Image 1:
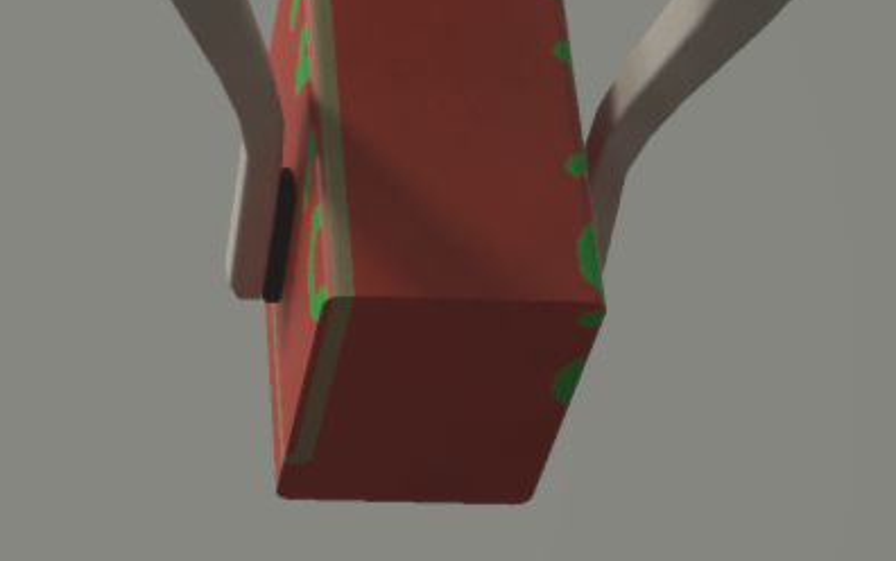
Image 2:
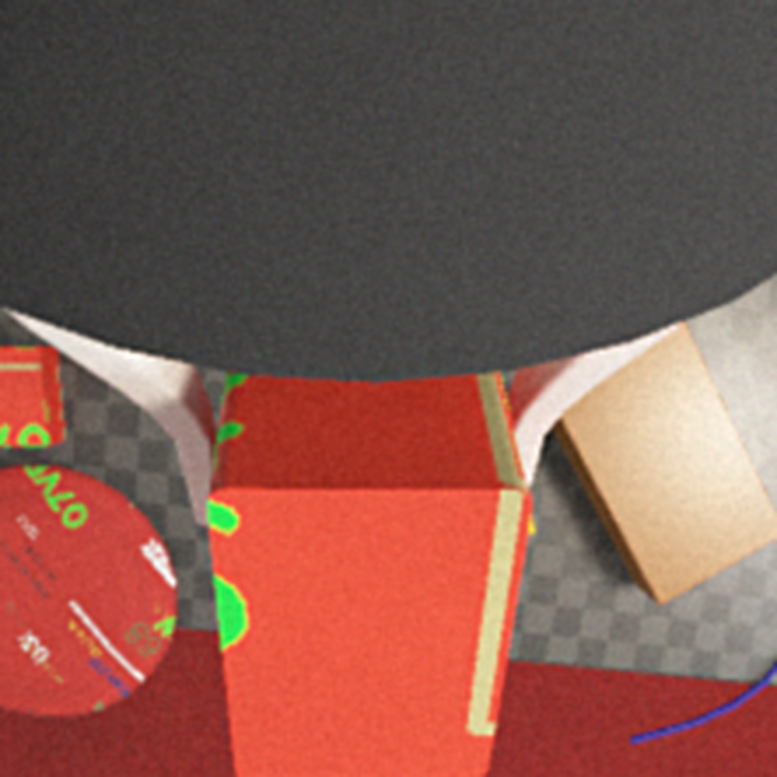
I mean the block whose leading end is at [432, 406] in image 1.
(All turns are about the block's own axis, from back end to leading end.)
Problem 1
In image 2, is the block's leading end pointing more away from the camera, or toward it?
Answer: away
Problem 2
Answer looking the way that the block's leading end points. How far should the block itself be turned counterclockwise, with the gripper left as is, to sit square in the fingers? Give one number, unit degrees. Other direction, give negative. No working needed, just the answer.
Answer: 2
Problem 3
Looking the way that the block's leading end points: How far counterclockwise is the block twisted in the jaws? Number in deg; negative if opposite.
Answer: -2
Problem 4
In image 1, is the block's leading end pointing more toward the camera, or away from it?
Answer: toward
